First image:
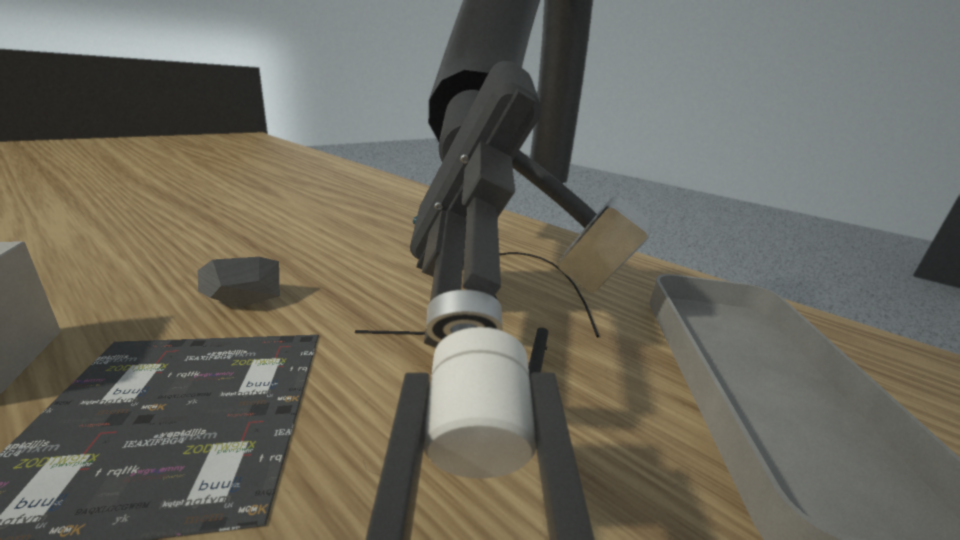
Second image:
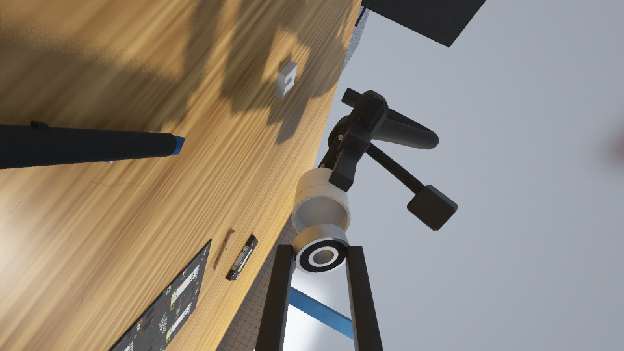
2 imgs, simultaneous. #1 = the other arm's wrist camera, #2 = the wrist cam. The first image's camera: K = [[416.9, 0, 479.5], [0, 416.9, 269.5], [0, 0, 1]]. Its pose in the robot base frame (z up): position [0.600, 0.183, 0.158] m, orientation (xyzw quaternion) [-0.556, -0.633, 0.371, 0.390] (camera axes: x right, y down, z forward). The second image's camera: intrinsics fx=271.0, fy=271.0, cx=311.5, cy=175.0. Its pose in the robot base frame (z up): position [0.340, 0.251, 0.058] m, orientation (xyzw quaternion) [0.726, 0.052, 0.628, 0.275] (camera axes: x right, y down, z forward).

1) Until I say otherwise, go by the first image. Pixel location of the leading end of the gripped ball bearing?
(464, 330)
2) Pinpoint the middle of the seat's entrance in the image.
(480, 359)
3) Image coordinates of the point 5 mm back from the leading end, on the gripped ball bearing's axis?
(464, 318)
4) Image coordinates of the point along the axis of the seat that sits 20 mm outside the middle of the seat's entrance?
(480, 319)
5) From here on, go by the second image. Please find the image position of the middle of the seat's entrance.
(321, 219)
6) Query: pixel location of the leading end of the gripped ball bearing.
(319, 243)
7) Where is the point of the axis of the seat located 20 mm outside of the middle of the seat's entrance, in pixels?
(321, 243)
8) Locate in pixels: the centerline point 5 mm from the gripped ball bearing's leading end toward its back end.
(321, 250)
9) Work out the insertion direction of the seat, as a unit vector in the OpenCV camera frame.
[0.03, -0.44, 0.90]
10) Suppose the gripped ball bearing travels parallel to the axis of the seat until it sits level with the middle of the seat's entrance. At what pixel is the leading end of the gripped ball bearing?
(319, 229)
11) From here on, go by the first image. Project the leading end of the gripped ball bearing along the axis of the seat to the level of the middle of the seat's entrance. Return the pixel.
(463, 354)
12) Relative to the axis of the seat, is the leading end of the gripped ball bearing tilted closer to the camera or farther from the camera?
Farther
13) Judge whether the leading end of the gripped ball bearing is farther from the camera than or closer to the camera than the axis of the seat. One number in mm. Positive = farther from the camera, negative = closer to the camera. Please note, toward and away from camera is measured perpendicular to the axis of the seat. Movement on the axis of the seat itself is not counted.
-2
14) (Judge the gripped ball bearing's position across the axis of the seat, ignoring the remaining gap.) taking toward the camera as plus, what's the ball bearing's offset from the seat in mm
+2 mm
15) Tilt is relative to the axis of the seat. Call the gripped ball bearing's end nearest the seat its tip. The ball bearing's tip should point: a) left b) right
a
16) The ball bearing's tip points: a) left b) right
b
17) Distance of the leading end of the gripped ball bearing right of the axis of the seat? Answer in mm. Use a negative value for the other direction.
-6
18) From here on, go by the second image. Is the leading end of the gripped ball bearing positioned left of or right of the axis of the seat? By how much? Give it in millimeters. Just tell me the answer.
1 mm left
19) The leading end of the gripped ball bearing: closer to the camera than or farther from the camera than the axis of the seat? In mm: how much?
6 mm farther
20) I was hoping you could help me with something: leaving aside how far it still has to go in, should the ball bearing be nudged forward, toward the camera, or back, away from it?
forward
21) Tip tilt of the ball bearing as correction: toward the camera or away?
As correction, the tip should be tilted 10° away from the camera.
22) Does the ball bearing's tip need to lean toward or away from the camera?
It needs to lean away from the camera.
